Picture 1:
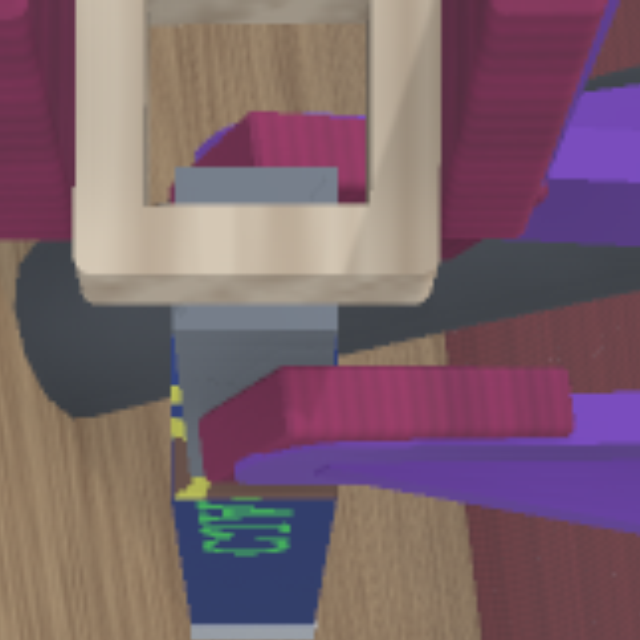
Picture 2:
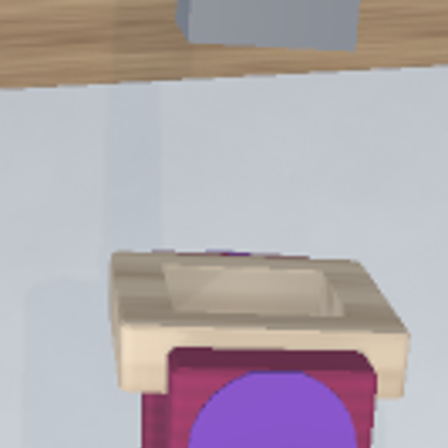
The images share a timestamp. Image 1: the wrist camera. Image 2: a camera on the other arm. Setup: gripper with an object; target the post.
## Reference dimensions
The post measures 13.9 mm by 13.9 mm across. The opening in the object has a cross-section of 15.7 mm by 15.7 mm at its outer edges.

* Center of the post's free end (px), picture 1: (255, 248)
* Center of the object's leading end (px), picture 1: (256, 132)
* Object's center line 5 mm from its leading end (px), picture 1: (257, 98)
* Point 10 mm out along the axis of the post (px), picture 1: (256, 197)
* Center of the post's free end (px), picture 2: (262, 35)
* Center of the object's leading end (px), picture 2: (252, 289)
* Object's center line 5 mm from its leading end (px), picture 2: (248, 342)
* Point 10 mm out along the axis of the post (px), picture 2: (254, 154)
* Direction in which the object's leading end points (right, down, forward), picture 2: [0.07, -0.89, -0.45]
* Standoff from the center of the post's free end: 22.2 mm
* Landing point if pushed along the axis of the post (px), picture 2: (267, 36)
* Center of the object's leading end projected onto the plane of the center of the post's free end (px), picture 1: (255, 254)
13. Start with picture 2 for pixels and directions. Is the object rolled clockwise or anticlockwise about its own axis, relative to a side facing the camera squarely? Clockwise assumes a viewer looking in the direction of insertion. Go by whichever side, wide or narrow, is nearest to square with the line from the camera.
Clockwise
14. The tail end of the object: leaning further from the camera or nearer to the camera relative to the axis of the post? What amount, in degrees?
0.2 deg nearer
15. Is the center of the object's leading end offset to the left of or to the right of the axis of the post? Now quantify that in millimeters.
0.5 mm right
